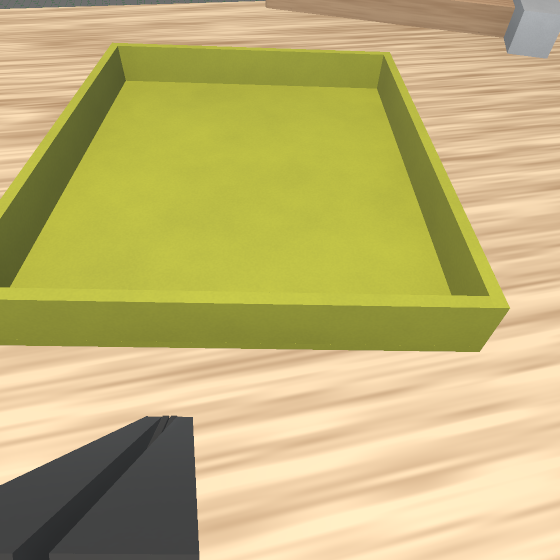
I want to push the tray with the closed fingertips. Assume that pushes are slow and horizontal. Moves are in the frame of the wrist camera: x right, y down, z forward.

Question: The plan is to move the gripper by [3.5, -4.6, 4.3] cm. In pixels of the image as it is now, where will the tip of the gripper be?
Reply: [315, 236]

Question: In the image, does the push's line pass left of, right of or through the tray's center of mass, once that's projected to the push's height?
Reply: Right of it

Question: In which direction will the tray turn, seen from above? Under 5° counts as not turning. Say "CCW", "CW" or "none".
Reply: CCW

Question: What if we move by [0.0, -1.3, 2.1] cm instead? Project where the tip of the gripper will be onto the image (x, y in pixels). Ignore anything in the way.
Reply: [190, 350]

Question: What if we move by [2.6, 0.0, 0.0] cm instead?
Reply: [289, 424]

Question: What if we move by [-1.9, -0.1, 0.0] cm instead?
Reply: [82, 420]
